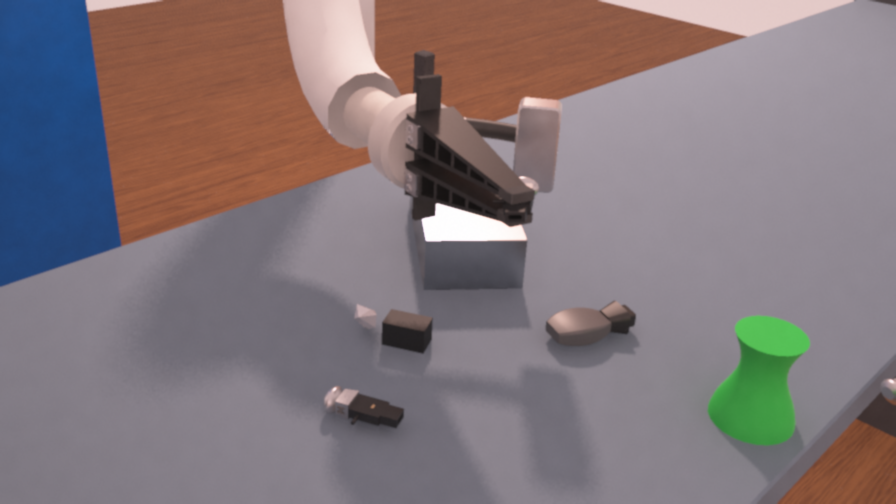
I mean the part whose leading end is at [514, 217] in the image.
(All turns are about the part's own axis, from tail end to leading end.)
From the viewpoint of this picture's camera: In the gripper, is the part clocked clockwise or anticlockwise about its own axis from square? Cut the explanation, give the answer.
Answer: Anticlockwise
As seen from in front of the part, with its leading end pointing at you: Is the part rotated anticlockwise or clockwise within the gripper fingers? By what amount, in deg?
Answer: Anticlockwise, 7 deg
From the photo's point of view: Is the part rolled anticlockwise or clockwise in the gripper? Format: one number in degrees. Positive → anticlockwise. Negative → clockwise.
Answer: 7
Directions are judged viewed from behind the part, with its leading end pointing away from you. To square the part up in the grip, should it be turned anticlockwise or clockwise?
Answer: Anticlockwise
